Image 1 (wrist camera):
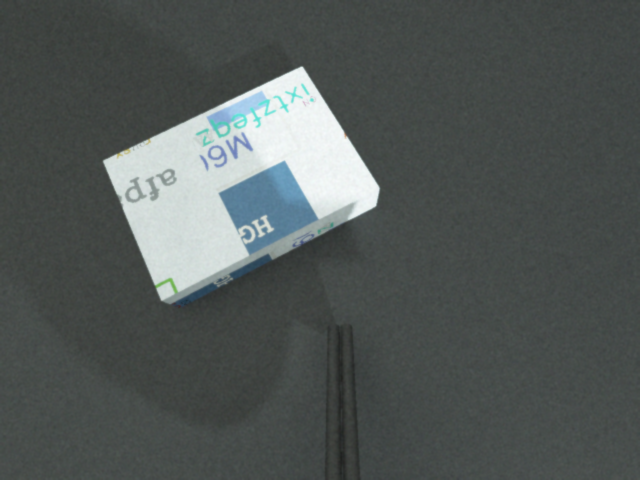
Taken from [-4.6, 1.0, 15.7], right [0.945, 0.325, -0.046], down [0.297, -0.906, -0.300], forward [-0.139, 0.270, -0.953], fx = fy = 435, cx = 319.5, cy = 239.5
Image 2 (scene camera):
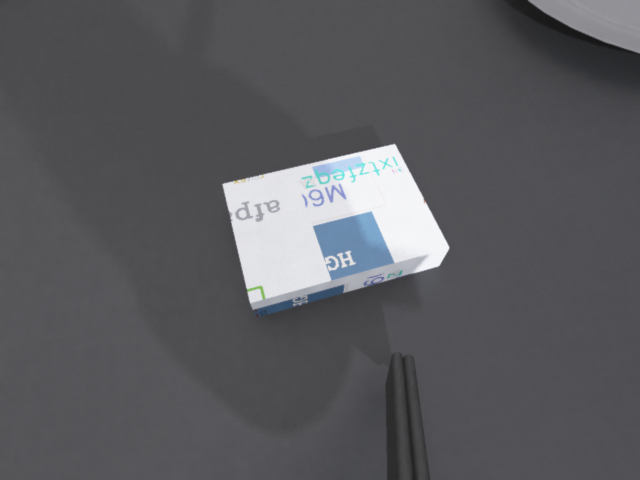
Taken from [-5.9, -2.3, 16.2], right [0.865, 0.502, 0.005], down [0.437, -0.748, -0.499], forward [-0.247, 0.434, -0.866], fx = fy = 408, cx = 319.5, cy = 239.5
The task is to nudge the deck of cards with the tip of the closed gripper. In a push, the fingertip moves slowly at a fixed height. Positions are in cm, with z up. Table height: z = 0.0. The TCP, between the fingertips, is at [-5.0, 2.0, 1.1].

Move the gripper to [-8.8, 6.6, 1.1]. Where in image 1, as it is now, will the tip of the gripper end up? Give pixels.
[281, 185]

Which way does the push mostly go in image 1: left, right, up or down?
up

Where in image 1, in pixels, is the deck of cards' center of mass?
[242, 183]

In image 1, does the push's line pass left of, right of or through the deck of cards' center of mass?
Right of it

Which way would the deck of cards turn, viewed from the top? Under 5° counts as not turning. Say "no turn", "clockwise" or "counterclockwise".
counterclockwise

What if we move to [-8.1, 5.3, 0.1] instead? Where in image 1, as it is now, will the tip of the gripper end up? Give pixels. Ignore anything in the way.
[288, 231]

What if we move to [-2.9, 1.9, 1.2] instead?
[399, 366]
